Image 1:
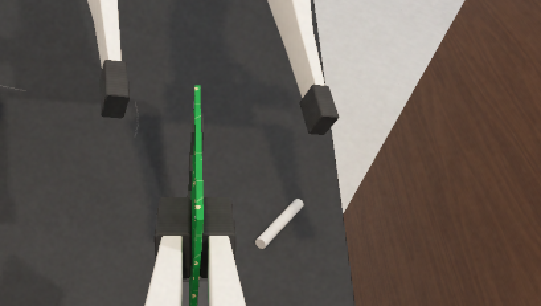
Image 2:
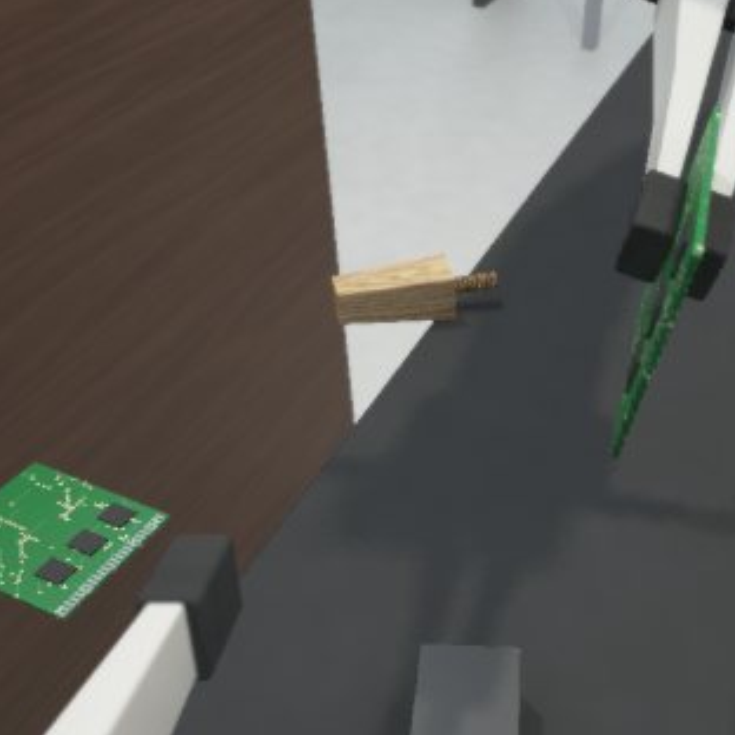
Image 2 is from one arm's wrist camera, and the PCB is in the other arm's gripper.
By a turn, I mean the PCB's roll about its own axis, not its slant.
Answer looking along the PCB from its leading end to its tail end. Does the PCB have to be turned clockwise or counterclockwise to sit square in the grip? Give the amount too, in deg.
clockwise, 2 deg
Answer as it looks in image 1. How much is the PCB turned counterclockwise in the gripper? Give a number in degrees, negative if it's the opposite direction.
-2
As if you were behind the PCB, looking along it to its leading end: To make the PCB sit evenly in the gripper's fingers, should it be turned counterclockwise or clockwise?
counterclockwise
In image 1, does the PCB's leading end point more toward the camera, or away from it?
away
